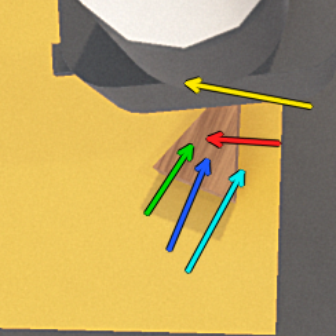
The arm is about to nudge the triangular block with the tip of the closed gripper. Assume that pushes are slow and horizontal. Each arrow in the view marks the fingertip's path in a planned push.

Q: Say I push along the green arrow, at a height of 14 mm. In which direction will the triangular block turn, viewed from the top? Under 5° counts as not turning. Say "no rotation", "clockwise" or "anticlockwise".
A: clockwise

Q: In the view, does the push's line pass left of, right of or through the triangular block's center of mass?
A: Left of it

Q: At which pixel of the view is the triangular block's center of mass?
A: [210, 149]

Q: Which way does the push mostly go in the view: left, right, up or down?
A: up
